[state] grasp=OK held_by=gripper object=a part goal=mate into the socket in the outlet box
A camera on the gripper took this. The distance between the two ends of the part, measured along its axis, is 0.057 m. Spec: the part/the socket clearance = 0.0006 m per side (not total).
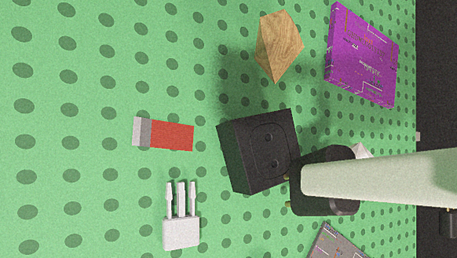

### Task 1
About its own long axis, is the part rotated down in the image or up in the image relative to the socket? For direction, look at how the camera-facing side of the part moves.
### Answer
up
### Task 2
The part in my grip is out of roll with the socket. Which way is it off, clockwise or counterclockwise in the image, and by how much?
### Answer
Clockwise, by 20°.
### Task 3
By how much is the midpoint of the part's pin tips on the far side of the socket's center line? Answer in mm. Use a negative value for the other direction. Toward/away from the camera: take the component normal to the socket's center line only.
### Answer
10.3
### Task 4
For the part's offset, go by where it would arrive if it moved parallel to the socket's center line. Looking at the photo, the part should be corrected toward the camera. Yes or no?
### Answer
Yes
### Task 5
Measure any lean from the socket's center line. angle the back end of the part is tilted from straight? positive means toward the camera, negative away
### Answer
+5°
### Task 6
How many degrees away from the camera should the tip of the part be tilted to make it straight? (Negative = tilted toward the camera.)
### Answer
-5°
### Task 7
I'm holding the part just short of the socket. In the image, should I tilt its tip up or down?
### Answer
Up
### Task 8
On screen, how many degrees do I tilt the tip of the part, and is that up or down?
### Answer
11°, up
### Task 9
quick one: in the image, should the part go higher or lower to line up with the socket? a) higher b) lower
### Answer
a
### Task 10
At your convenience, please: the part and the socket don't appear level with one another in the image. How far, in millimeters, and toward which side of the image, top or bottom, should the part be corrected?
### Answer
Toward the top, 27.1 mm
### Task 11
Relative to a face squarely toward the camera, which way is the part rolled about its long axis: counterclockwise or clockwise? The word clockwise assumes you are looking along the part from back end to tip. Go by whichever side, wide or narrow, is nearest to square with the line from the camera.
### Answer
clockwise
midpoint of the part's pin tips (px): [286, 190]
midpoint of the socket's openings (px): [271, 150]
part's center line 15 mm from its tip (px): [298, 187]
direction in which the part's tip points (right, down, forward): [-0.46, 0.18, 0.87]
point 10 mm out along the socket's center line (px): [279, 149]
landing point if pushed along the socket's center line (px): [282, 189]
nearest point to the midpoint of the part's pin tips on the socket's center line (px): [274, 150]
